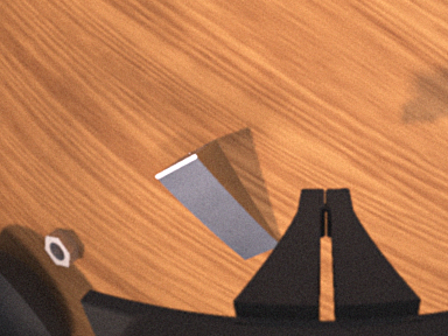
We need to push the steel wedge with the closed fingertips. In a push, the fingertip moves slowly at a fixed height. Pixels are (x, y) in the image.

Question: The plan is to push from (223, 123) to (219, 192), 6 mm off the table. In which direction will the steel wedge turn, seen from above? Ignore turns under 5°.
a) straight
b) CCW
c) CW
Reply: b
